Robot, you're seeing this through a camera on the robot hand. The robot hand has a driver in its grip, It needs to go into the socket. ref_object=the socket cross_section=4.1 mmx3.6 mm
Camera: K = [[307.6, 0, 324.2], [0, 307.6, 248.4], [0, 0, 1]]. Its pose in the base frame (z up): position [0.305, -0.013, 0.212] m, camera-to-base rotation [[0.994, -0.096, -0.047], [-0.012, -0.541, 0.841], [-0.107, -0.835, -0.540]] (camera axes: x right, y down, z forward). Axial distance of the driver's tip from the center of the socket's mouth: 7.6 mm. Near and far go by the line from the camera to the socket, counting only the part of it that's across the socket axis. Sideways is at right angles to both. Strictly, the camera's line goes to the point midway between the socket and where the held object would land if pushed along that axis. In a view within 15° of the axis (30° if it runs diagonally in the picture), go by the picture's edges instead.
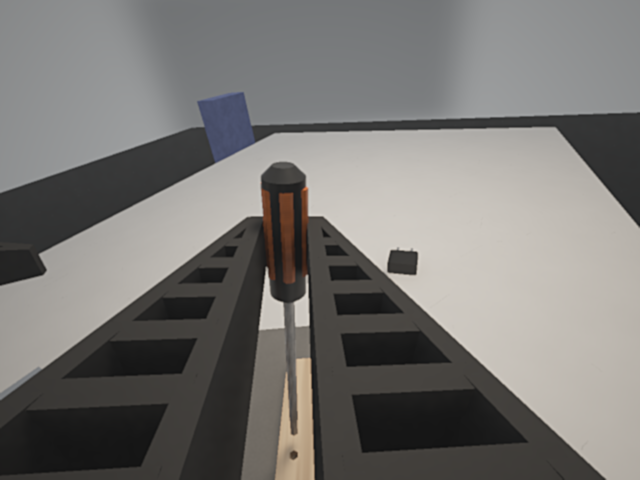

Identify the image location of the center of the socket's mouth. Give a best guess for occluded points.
(293, 455)
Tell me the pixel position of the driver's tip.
(294, 432)
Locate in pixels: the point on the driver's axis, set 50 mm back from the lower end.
(290, 353)
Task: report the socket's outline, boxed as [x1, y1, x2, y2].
[289, 450, 297, 460]
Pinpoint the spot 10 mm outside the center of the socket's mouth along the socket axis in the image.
(289, 443)
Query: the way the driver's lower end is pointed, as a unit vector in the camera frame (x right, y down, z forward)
[-0.03, 0.85, 0.52]
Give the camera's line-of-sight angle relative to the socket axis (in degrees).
26°
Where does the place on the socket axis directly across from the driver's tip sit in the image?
(290, 446)
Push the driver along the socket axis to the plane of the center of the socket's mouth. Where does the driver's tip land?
(296, 440)
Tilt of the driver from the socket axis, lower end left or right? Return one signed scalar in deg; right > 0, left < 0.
-8
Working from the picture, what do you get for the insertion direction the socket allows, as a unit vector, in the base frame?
[0.00, 0.00, -1.00]
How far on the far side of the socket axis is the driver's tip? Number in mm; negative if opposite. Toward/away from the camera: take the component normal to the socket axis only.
4.8
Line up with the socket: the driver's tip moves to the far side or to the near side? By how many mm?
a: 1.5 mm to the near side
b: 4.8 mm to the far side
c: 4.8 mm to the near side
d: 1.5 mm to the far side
c
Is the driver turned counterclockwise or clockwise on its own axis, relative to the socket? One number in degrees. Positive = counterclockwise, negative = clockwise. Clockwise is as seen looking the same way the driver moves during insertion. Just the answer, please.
3
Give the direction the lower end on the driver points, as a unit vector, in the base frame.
[-0.14, -0.02, -0.99]
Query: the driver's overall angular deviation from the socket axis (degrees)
8°
